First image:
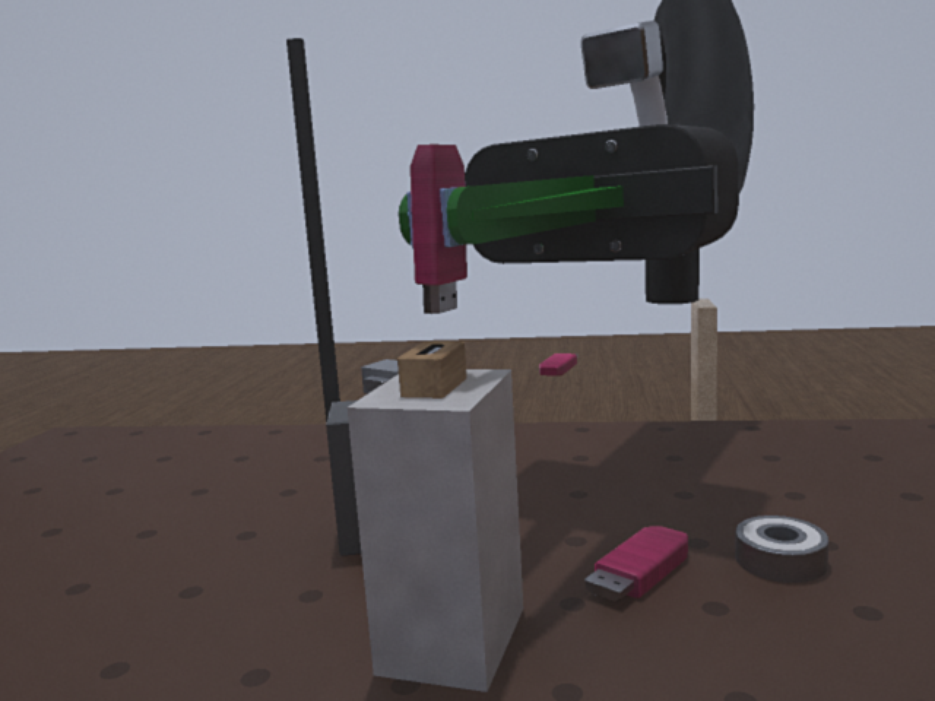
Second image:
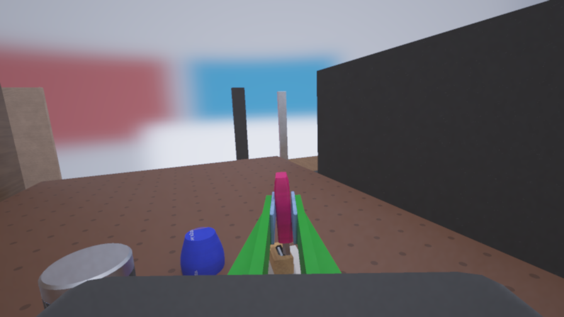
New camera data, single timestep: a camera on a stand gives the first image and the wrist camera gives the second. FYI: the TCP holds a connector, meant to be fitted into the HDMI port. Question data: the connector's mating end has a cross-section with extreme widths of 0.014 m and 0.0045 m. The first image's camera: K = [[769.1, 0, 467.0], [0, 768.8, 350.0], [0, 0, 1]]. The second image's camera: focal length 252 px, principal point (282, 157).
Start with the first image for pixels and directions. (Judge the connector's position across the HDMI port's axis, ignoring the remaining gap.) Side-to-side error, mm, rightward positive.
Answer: 4 mm
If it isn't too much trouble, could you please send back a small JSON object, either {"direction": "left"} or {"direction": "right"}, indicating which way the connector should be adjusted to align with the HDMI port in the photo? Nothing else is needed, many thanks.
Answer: {"direction": "left"}
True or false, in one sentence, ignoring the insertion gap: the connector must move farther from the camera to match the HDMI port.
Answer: False, it must not move farther from the camera.
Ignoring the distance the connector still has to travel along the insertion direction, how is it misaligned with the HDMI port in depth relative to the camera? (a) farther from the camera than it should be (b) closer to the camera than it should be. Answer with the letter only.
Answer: a
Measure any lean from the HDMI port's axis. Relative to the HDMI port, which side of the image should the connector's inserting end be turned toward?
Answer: Right
